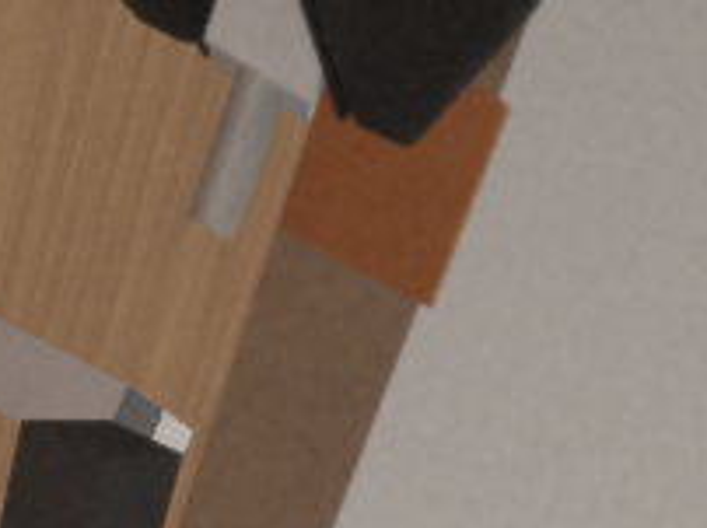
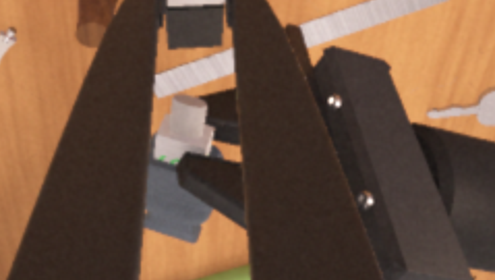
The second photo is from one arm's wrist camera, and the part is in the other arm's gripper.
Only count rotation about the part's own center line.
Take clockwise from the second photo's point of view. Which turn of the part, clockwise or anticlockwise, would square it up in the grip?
Anticlockwise
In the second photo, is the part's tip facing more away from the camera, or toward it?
Toward
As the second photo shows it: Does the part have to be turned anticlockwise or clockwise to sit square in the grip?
Anticlockwise
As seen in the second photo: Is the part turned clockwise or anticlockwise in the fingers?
Clockwise
